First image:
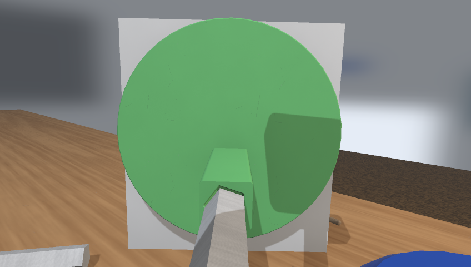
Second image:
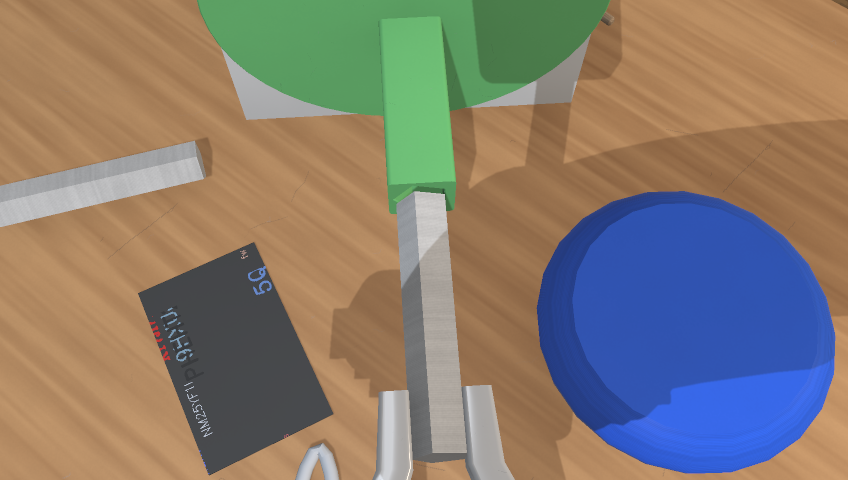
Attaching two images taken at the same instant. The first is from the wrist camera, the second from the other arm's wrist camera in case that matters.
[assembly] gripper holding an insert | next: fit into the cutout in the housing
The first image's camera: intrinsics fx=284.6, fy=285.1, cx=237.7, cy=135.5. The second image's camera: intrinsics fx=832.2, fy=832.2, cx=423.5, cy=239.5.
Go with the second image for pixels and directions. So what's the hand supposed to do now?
It's lined up and straight, so push it straight in.
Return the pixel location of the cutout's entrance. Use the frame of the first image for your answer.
(225, 206)
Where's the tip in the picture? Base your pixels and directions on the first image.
(226, 207)
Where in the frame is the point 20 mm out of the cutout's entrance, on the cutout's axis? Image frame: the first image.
(223, 227)
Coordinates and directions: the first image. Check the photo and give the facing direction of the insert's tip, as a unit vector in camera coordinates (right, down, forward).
[-0.01, -0.17, 0.99]
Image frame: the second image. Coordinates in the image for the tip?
(422, 202)
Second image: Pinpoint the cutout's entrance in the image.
(421, 198)
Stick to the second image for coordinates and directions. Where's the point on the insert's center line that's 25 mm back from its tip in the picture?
(427, 267)
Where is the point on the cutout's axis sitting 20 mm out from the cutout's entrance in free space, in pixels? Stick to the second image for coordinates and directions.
(425, 249)
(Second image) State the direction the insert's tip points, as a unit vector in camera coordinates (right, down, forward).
[-0.07, -0.91, 0.41]
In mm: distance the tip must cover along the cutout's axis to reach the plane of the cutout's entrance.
1.8 mm
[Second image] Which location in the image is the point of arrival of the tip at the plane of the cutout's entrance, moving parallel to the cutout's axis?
(422, 198)
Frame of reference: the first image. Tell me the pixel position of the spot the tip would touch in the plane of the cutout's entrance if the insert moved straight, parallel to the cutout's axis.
(226, 206)
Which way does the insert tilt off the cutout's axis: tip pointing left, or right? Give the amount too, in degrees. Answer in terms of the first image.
0°
